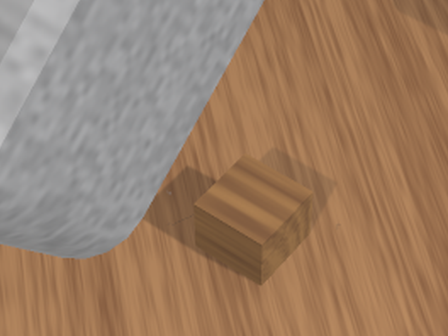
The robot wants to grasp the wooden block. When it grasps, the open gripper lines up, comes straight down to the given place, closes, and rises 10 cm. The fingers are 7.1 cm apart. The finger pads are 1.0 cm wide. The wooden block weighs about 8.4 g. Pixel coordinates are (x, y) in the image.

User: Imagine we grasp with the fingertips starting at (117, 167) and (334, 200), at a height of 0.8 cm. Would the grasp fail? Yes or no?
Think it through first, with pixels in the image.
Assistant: Way in: clear.
The fingers overlap it by 1.3 cm from their tips.
They only catch its edge, so the first finger pushes it aside.
Answer: Yes
